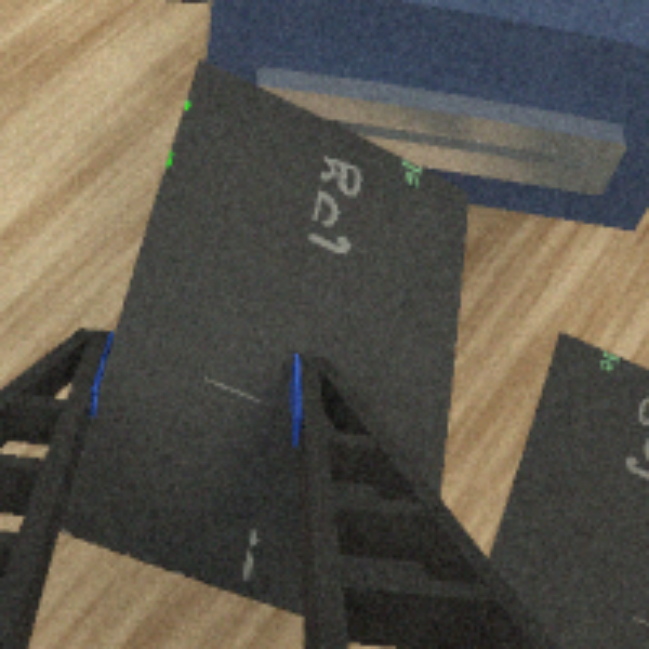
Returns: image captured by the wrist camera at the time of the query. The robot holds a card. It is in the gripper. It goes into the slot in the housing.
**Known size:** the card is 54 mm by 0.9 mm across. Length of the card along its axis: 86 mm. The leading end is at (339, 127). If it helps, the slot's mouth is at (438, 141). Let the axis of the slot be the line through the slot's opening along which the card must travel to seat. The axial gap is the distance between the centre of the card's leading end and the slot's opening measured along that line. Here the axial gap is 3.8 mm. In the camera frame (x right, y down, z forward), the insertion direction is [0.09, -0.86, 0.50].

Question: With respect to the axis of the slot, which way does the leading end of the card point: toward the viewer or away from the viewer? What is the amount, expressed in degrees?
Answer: away, 0.9°
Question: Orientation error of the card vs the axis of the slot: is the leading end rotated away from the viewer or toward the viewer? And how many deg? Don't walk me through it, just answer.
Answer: away, 0.9°
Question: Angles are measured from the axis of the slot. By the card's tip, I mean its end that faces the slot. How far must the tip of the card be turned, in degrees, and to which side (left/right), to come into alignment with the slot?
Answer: 5.7 degrees, left
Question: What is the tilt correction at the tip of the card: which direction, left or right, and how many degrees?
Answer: Left, 5.7°
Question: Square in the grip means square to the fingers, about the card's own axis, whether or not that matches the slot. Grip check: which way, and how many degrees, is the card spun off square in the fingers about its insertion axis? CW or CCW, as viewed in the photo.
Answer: CW 20.0°
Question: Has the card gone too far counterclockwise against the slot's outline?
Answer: No
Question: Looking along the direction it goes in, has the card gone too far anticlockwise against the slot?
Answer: No
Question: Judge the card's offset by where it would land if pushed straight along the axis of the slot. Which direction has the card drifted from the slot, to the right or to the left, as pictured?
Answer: It has drifted to the left.
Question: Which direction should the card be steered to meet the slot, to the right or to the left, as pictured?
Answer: It should be steered to the right.
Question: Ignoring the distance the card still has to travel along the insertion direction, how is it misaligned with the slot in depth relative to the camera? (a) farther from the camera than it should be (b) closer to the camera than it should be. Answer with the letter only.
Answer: b
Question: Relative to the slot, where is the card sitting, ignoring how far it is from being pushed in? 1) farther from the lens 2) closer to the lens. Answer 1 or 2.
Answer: 2
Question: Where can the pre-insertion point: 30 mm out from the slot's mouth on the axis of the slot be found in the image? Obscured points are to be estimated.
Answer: (442, 274)
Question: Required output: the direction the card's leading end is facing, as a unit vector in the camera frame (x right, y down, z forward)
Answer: [0.19, -0.85, 0.49]
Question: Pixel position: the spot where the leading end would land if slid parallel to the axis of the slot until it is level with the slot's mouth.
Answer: (340, 111)
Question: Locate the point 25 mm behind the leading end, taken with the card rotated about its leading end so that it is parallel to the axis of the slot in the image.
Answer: (334, 239)
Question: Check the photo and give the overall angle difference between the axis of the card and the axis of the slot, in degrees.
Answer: 5.8°
